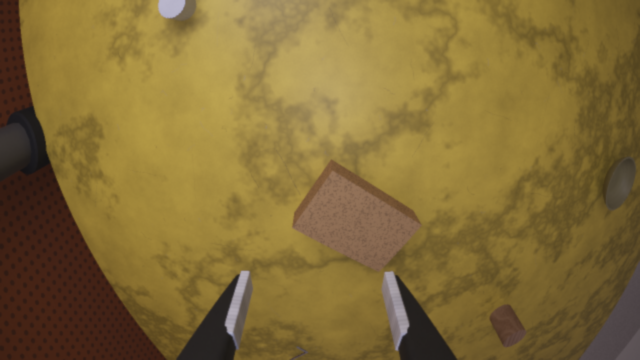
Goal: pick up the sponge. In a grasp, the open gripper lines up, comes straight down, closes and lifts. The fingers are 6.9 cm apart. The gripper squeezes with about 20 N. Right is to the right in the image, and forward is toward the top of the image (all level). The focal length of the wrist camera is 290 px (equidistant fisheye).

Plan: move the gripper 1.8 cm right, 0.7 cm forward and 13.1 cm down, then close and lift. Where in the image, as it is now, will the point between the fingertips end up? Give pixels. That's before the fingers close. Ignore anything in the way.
(338, 173)

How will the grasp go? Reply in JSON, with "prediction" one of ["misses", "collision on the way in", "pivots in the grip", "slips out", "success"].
{"prediction": "slips out"}

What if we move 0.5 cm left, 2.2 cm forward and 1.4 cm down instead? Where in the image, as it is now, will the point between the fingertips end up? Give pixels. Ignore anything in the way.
(306, 232)

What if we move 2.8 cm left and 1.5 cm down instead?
(267, 263)

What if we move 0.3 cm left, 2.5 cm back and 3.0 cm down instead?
(312, 278)

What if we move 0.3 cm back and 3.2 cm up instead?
(317, 334)

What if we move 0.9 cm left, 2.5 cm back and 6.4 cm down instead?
(305, 246)

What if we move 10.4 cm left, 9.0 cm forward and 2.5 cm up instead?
(62, 133)

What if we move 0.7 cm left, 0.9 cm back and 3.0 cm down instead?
(306, 259)

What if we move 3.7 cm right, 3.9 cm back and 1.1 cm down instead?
(375, 311)
